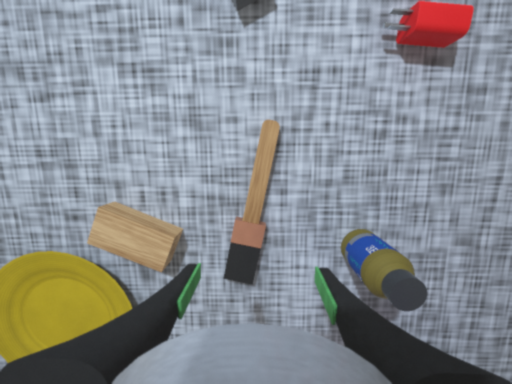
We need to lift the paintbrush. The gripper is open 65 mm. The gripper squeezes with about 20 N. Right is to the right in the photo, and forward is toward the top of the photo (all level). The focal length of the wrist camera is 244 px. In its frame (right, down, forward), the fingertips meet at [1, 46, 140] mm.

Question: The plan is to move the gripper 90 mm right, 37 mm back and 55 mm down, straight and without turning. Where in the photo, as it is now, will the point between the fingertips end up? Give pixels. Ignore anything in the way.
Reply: [368, 281]

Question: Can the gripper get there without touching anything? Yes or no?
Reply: No

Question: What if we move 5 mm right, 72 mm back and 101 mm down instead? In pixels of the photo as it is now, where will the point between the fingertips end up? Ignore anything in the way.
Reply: [263, 289]

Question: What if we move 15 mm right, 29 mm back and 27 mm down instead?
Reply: [279, 291]

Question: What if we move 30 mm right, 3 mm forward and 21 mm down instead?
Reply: [303, 252]
